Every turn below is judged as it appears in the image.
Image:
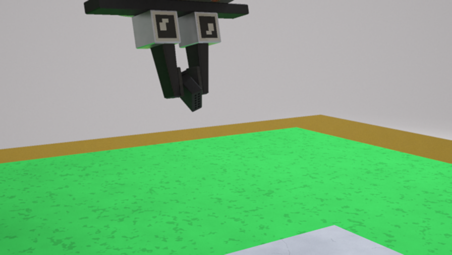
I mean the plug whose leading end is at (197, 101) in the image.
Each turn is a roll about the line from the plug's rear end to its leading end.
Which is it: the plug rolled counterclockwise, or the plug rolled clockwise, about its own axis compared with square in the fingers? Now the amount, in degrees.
26° counterclockwise
